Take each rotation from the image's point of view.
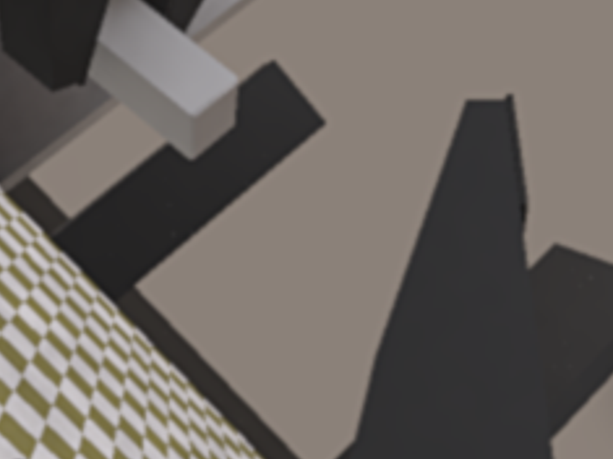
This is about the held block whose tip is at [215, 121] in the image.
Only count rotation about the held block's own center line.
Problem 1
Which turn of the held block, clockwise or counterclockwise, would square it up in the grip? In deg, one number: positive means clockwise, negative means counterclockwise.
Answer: 23
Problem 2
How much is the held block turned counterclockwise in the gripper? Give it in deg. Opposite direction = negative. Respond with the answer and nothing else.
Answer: 23
